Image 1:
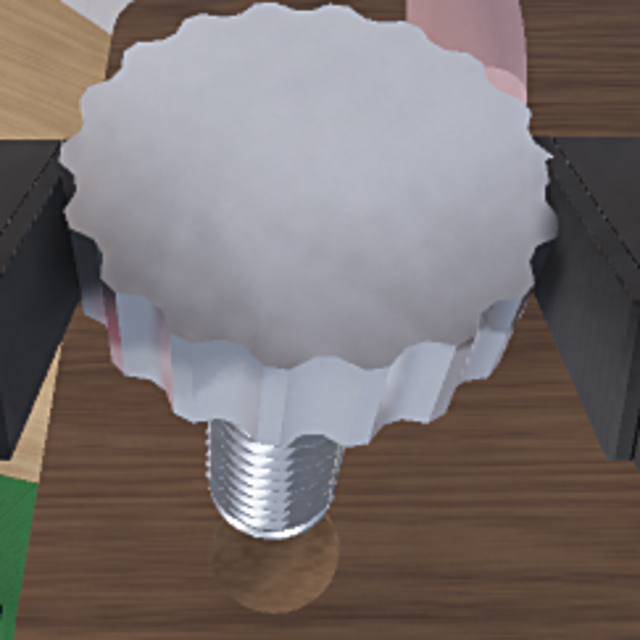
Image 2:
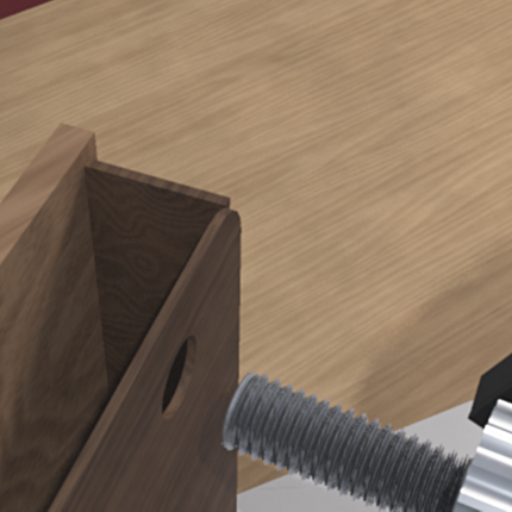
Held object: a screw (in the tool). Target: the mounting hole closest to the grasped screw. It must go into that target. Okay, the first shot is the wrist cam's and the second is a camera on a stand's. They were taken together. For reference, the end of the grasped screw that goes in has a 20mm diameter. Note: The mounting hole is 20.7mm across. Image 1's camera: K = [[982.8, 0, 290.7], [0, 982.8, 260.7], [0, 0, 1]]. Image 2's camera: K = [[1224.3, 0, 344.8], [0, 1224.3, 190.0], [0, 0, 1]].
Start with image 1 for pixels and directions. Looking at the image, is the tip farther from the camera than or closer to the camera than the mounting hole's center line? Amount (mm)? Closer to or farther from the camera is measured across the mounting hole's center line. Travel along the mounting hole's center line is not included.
farther, 5.2 mm

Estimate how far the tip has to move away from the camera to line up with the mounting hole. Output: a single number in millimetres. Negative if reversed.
-5.2
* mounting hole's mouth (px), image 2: (179, 377)
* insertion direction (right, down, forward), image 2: [-0.95, -0.26, 0.17]
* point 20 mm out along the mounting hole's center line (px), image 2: (258, 401)
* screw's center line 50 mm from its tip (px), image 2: (434, 487)
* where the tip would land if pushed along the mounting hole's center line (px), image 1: (274, 517)
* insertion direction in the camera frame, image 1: [0.01, 0.60, 0.80]
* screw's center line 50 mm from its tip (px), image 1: (296, 285)
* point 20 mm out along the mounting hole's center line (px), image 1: (271, 497)
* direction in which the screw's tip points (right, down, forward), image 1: [-0.07, 0.61, 0.79]
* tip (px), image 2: (237, 407)
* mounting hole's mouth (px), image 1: (275, 548)

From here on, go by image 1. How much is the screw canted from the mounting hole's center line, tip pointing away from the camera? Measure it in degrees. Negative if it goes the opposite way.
-0.3
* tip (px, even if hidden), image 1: (271, 479)
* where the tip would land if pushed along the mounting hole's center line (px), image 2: (180, 389)
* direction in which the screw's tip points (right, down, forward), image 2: [-0.92, -0.33, 0.22]

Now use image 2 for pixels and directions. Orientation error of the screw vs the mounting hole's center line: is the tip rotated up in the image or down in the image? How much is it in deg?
up, 4.5 degrees

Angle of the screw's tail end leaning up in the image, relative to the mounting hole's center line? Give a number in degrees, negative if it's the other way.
-4.5
